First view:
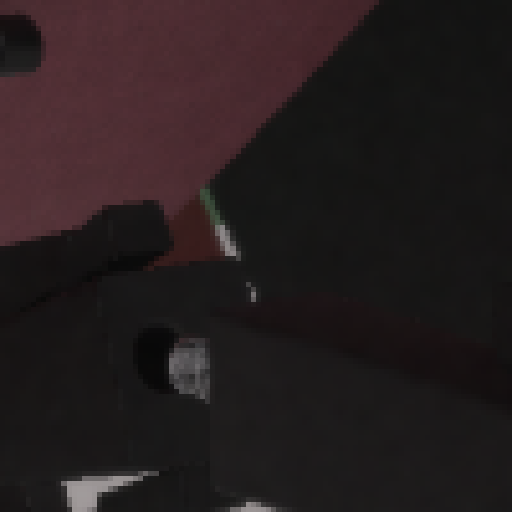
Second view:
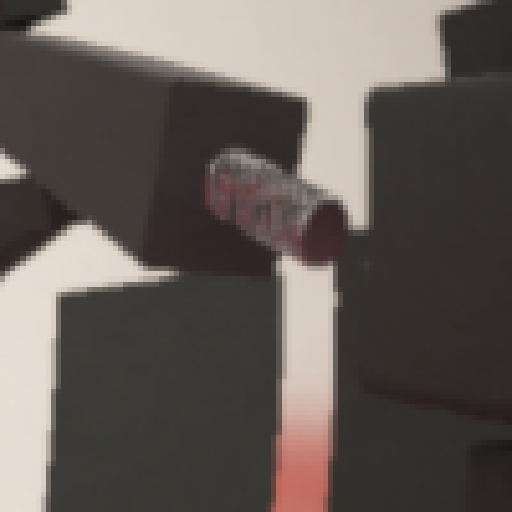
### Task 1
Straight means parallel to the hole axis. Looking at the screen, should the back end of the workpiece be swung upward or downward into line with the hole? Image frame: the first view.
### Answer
upward

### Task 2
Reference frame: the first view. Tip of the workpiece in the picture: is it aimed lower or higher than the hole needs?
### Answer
higher

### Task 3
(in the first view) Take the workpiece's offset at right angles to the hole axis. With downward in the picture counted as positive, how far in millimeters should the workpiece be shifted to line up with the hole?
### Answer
-1.9 mm

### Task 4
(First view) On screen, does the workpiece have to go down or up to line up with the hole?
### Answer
Up

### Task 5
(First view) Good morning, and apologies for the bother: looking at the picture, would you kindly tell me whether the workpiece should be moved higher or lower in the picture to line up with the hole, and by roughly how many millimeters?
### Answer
Higher, by 1.9 mm

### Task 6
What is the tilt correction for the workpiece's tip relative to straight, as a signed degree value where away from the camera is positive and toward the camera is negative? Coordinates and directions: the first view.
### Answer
+2°

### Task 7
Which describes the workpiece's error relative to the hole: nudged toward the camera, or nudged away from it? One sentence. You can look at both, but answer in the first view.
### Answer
It's nudged toward the camera.

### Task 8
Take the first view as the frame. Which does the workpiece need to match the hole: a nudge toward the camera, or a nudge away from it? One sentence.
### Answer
It needs a nudge away from the camera.

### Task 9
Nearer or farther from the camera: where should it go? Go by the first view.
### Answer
farther
